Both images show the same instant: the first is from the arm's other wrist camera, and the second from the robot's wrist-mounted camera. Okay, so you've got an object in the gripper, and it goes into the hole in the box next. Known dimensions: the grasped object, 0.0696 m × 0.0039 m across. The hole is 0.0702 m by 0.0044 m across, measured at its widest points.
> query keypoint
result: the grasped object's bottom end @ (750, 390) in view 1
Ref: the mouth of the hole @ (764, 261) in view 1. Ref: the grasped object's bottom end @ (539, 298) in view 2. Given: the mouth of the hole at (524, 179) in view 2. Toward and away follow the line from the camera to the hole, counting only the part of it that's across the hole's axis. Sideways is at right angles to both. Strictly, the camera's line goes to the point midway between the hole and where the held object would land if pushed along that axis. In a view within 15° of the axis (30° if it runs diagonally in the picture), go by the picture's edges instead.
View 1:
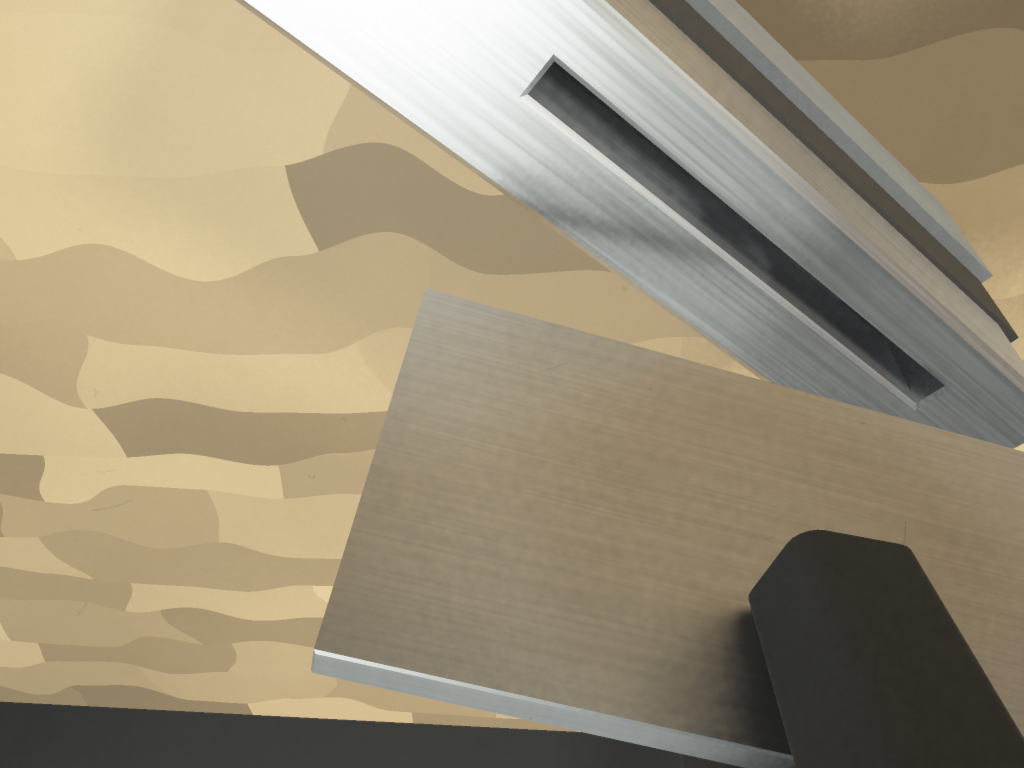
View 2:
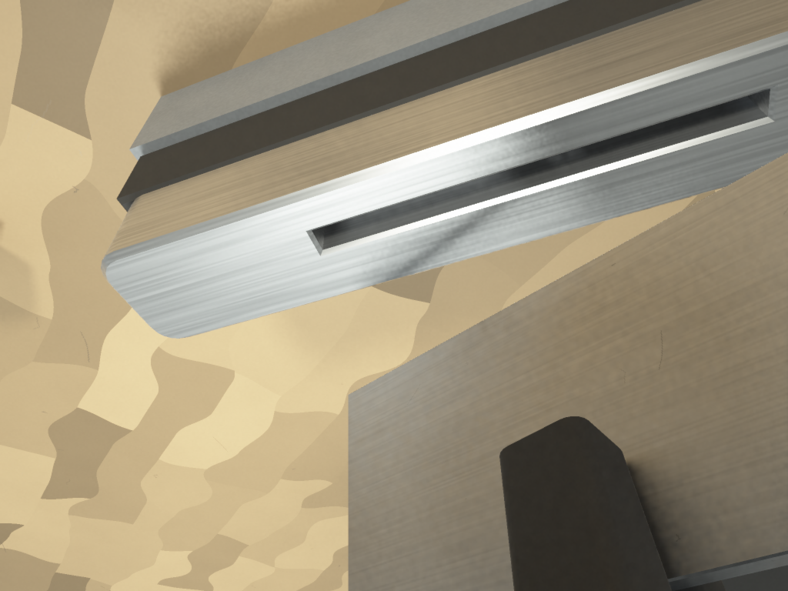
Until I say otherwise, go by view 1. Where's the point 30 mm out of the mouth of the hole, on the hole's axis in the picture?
(826, 442)

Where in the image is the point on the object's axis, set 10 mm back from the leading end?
(759, 467)

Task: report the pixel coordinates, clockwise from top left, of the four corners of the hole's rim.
(554, 63), (946, 388), (917, 406), (527, 96)

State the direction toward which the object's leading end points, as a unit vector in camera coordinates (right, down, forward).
[0.12, -0.73, 0.67]

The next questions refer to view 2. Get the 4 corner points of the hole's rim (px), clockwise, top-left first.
(311, 232), (772, 90), (770, 118), (322, 252)

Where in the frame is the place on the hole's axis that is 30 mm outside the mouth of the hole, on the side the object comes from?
(571, 319)

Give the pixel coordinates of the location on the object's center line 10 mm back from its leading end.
(556, 360)

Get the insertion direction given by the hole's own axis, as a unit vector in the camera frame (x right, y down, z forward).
[-0.02, -0.69, 0.73]

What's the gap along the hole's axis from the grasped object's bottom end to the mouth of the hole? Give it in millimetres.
21.0 mm

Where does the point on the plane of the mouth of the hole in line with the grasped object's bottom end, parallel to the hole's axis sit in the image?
(513, 208)

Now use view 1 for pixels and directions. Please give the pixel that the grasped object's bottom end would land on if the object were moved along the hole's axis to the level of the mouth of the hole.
(720, 274)

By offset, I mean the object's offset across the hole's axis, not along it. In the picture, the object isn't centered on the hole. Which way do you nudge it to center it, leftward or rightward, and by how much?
Rightward, 5.3 mm

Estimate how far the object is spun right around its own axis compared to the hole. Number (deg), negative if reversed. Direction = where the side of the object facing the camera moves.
-23

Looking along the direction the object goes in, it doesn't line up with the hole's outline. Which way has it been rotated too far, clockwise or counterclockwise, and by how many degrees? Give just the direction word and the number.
counterclockwise 23

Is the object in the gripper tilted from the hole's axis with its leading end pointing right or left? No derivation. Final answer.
right

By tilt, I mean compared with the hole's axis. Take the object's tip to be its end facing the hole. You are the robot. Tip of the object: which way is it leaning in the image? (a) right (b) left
a

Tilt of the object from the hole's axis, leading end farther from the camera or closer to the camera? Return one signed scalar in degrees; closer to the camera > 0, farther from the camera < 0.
3

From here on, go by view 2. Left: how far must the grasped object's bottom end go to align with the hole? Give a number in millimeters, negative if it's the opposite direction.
-2.9

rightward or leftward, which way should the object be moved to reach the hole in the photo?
rightward
